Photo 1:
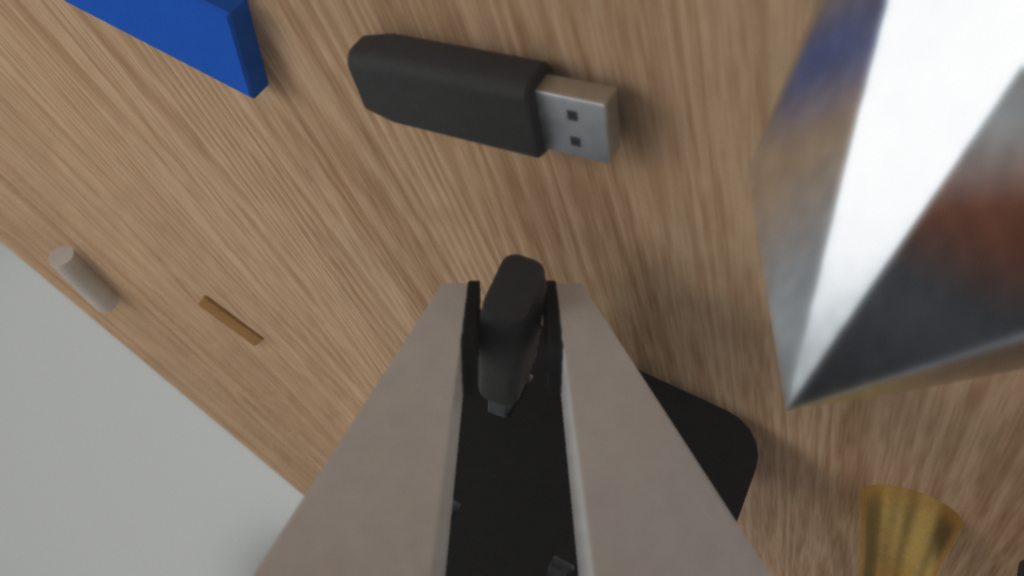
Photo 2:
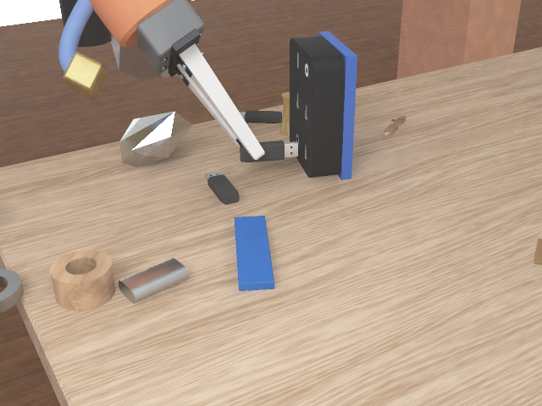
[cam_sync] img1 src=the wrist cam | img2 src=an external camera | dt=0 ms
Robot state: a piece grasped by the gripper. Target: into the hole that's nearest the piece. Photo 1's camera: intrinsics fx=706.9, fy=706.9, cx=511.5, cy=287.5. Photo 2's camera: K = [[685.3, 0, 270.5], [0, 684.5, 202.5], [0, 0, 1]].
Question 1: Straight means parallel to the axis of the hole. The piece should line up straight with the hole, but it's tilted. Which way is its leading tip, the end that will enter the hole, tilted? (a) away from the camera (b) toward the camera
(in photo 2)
b
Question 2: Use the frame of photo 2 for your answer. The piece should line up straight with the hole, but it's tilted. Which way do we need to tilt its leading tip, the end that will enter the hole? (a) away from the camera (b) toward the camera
a
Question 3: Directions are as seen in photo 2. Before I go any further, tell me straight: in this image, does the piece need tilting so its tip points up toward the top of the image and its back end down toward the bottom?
Yes
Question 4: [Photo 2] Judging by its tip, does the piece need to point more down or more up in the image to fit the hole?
up
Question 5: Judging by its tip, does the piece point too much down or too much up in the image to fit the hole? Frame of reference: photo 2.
down
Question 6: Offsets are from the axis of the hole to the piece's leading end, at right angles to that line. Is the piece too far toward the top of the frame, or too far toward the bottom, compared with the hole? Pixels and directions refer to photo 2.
Too far toward the top
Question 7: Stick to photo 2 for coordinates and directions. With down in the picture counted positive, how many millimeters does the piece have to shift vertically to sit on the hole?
3.2 mm
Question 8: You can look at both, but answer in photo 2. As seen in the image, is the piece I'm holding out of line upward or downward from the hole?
upward
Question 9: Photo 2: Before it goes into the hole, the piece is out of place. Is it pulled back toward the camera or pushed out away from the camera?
Pulled back
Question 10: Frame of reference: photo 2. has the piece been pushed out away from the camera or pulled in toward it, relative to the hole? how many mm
pulled in toward the camera, 1.4 mm
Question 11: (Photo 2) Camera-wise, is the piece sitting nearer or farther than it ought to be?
nearer
